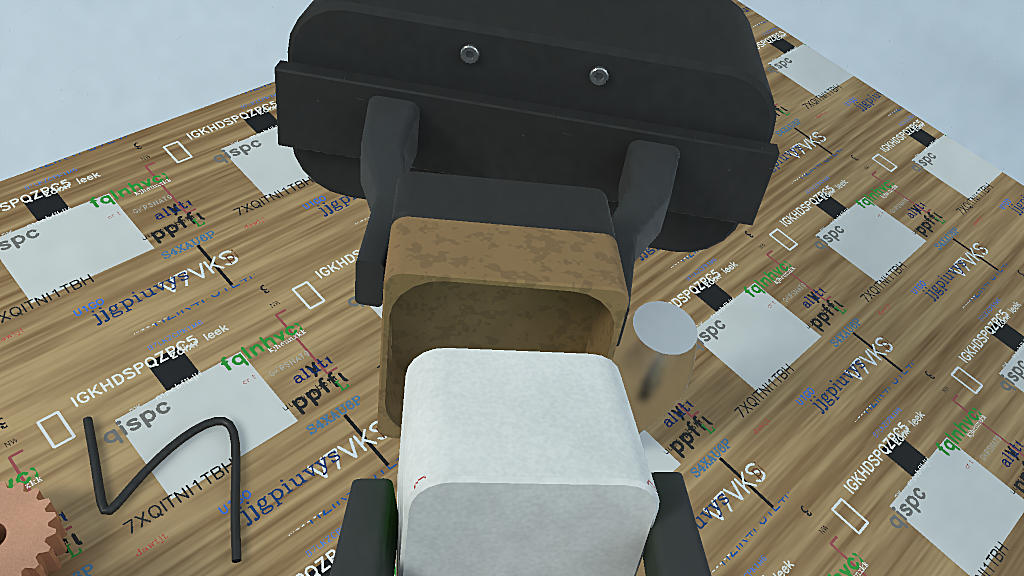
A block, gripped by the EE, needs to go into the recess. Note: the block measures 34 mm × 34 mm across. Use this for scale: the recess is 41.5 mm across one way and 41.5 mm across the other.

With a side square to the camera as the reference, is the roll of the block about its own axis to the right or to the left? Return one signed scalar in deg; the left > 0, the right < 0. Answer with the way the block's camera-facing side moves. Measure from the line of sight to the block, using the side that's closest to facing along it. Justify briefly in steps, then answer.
Across its leading end, its midline runs from (404, 426) to (602, 431)
Square to the camera, that would run from (406, 442) to (604, 415)
So it's rolled about 13° to the right
Answer: -13
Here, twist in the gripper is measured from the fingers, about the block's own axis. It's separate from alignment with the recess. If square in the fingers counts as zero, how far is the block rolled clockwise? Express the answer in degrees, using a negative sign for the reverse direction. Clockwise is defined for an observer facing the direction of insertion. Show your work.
Across its leading end, its midline runs from (404, 426) to (602, 431)
Square in the fingers, that would run from (405, 437) to (604, 420)
So it's rolled about 9° clockwise
Answer: 9
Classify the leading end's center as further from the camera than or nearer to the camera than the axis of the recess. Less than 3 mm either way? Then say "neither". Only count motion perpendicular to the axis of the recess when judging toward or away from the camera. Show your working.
Leading end at (505, 429), recess at (495, 369)
Gap along the axis ≈ 23.1 mm
Pushed straight in, it lands at (501, 334)
Its miss has a component of 35.1 px nearer to the camera
Scale that way ≈ 3.84 px/mm
Offset = 35.1 / 3.84 = 9.1 mm
Answer: nearer
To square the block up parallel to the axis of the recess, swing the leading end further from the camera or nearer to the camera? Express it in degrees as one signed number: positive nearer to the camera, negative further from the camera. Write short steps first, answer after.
If it were straight, the block would be seen about 49° from end-on
It's seen about 45° from end-on
Its rear end leans 49 - 45 = 4° nearer to the camera, so its leading end points further from the camera
Answer: 4
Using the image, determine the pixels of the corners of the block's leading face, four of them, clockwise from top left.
(411, 347), (622, 355), (584, 498), (399, 495)
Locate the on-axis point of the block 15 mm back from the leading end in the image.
(514, 500)
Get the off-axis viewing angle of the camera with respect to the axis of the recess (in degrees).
45
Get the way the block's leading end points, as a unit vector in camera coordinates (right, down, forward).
[-0.10, -0.57, 0.82]
